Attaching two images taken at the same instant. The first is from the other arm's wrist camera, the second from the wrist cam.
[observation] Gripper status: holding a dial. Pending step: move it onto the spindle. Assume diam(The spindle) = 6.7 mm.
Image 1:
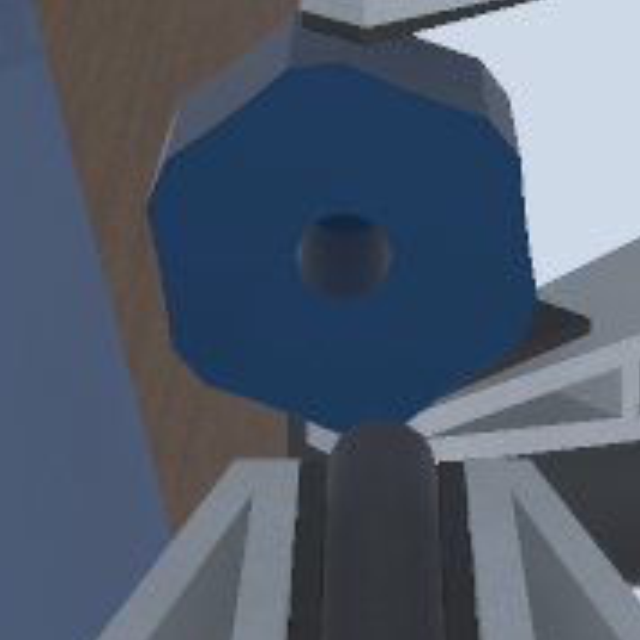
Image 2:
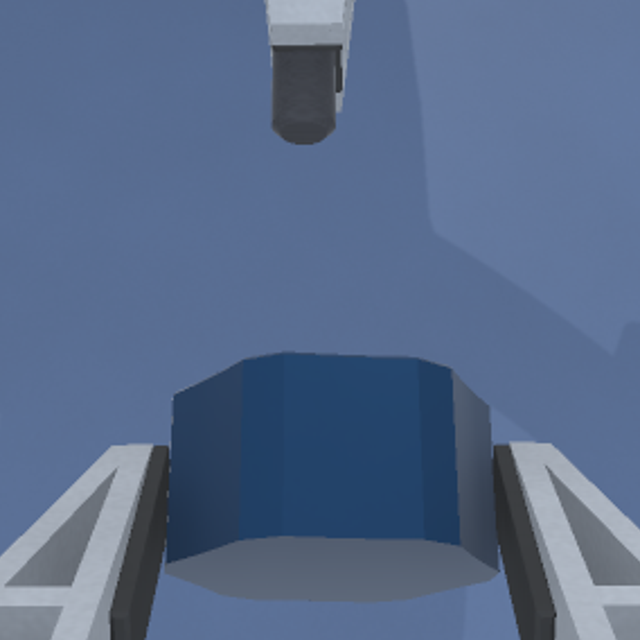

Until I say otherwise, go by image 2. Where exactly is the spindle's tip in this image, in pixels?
(303, 133)
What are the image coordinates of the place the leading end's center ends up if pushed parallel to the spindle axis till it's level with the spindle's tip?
(328, 146)
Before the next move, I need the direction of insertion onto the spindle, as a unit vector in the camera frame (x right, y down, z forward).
[0.00, -0.90, 0.44]
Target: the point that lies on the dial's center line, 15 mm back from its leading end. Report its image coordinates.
(331, 560)
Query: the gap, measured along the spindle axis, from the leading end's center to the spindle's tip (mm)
28.5 mm
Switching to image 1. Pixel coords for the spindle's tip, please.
(381, 460)
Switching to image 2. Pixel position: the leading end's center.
(330, 404)
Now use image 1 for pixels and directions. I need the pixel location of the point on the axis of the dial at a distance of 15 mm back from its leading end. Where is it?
(346, 189)
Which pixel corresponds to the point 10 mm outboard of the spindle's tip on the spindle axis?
(381, 392)
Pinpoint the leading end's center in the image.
(343, 256)
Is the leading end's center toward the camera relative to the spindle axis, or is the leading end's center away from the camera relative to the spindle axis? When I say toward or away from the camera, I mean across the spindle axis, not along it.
Toward
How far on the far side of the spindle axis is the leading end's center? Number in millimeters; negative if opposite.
-2.5
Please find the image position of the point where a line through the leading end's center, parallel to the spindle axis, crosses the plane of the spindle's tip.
(337, 423)
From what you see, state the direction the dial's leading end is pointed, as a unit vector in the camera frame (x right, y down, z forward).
[-0.01, 0.33, -0.95]
